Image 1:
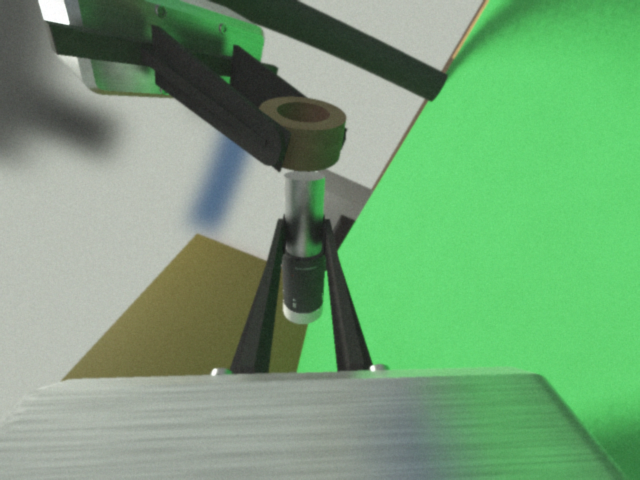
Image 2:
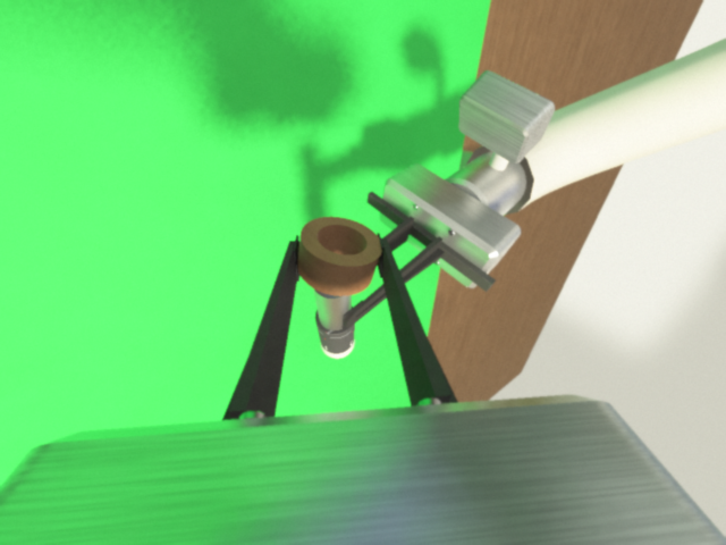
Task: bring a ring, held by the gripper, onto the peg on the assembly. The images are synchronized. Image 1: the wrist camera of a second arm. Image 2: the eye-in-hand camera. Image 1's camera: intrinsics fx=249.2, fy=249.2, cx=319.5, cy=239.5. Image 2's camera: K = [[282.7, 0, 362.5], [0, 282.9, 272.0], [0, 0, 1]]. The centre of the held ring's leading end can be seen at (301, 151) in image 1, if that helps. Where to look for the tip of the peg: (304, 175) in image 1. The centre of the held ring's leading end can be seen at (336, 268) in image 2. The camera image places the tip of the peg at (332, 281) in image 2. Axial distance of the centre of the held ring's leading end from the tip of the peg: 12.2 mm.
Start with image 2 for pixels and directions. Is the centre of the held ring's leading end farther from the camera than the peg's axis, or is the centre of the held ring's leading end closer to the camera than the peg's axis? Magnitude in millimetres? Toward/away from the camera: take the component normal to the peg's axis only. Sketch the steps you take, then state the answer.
Image 2: leading end at (336, 268), peg at (332, 281)
Image 1: leading end at (301, 151), peg at (304, 175)
Let g be the gap along the axis, d the offset away from image 2's camera, and s the offset to the right in image 2
s ≈ 2.5 mm
In image 2 it looks 6.1 mm out along the axis: 0.53 g + 0.85 d - 0.01 s = 6.1
In image 1 it looks 11.4 mm out along the axis: 0.97 g - 0.14 d - 0.19 s = 11.4
Solving: g = 12.2 mm, d = -0.4 mm
Answer: 0.4 mm closer
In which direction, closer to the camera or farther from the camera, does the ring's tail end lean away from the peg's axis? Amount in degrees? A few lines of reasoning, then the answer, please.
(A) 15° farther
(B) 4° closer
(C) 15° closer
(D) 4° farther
If it were straight, the ring would be seen about 34° from end-on
It's seen about 49° from end-on
Its tail end leans 49 - 34 = 15° farther from the camera, so its leading end points closer to the camera
Answer: A
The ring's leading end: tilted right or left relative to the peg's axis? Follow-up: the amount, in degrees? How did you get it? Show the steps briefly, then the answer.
Leading end at (336, 268)
10 mm back along its center line: (339, 253)
If it were straight, that would be at (335, 256)
The difference has a component of 4.4 px right
At about 2.1 px/mm, that's 4.4 / 2.1 = 2.1 mm
Its tail end leans asin(2.1 / 10) = 12° that way, so its leading end points left
Answer: 12° left
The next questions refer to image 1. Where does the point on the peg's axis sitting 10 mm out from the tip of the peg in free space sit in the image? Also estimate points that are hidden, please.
(304, 155)
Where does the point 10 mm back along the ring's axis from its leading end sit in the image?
(302, 130)
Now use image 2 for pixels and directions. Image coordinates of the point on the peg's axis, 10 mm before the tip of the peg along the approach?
(331, 270)
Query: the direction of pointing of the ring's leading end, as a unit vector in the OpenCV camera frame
[-0.22, 0.73, 0.64]
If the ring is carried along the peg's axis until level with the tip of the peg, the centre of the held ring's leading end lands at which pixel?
(336, 281)
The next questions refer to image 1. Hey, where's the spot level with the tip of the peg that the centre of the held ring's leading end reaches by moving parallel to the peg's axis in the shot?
(301, 176)
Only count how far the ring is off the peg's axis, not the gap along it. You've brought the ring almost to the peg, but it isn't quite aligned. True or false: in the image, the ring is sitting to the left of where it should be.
True
